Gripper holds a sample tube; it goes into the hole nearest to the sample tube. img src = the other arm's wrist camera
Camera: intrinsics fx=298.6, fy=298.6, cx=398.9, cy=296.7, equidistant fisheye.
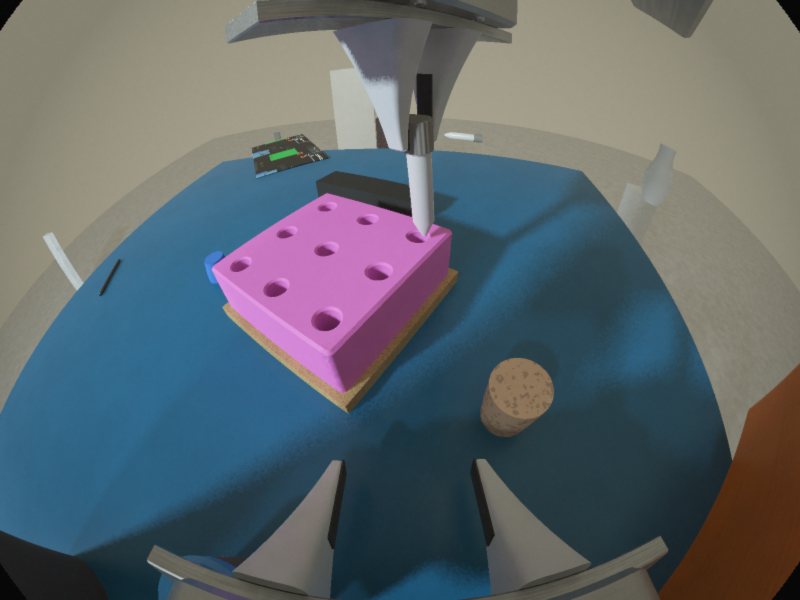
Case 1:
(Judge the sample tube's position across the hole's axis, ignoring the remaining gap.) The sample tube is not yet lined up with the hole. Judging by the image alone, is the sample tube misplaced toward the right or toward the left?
Toward the right

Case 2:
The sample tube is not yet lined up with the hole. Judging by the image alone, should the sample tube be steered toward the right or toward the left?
Toward the left

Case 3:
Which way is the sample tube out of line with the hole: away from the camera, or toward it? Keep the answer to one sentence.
It is out of line toward the camera.

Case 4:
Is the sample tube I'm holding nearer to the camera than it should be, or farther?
It's nearer than it should be.

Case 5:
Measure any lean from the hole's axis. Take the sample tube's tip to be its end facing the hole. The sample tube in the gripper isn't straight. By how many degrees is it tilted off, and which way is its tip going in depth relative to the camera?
5.5°, tip away from the camera

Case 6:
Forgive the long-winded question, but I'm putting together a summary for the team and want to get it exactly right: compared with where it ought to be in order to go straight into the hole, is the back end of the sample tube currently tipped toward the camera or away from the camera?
Toward

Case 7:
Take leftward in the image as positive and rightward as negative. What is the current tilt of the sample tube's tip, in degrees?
-4.1°
